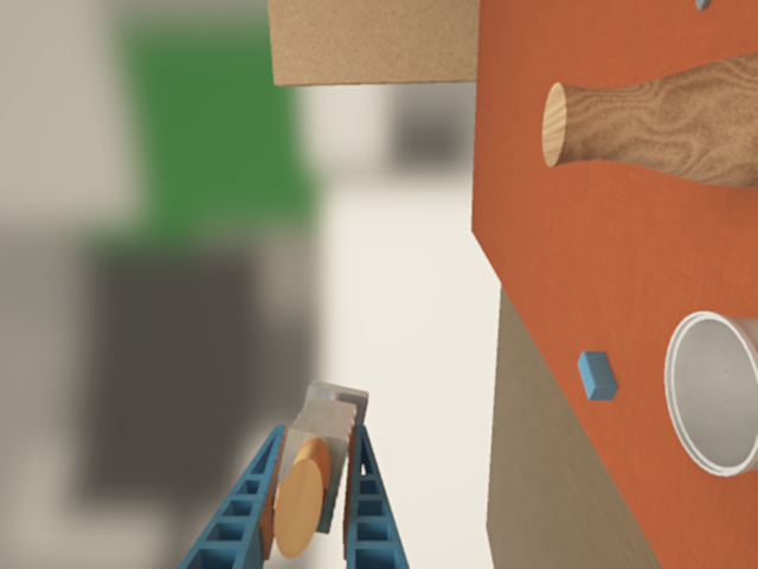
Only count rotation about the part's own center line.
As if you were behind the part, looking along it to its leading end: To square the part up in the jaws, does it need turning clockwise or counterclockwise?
Counterclockwise

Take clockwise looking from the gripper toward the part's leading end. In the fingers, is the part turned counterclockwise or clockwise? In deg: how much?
Clockwise, 11°

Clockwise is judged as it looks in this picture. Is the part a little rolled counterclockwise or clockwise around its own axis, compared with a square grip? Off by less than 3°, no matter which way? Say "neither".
Clockwise

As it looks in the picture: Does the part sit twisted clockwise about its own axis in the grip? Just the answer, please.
Yes
